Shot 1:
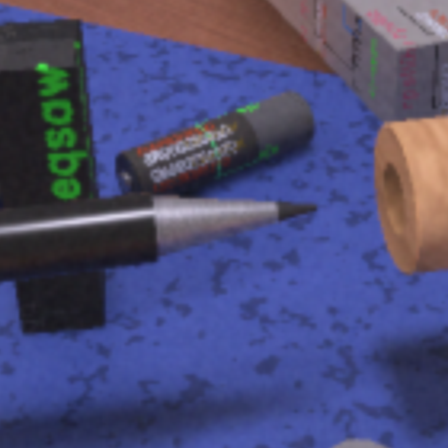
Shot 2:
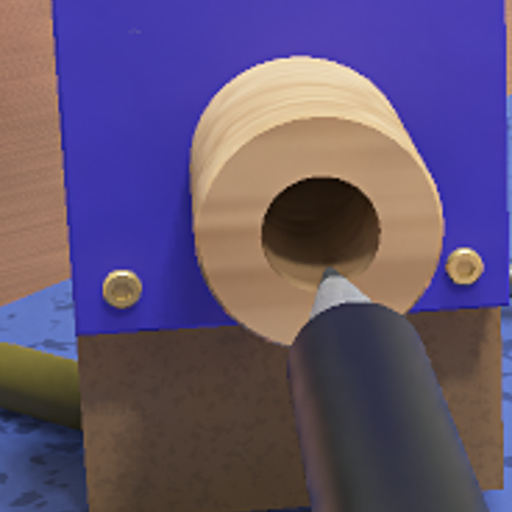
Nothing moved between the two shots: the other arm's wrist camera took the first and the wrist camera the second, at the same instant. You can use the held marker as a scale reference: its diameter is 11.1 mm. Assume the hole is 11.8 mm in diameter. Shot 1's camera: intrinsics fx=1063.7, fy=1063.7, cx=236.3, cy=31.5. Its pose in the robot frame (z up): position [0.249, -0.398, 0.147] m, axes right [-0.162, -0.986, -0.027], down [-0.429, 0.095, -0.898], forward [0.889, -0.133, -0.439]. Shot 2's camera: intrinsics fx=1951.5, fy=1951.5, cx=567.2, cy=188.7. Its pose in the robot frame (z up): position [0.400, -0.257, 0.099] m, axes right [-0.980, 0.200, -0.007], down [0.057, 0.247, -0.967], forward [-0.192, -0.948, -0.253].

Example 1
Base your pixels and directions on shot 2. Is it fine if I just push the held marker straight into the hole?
Yes. It's lined up and straight, so push it straight in.
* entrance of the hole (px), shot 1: (394, 198)
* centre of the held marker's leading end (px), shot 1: (316, 207)
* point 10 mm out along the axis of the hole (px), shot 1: (334, 205)
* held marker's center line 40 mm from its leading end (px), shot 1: (65, 237)
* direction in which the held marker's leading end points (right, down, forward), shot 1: [0.99, -0.10, 0.13]
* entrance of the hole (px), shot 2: (321, 234)
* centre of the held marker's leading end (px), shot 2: (329, 272)
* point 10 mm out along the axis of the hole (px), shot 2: (329, 262)
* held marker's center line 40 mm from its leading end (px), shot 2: (375, 431)
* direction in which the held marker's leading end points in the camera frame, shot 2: [-0.20, -0.25, 0.95]
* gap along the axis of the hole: 12.9 mm
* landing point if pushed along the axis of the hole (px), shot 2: (318, 235)
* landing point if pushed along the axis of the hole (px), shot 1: (393, 197)
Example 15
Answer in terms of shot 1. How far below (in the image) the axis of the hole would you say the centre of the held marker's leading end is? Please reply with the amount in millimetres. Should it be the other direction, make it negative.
-0.1
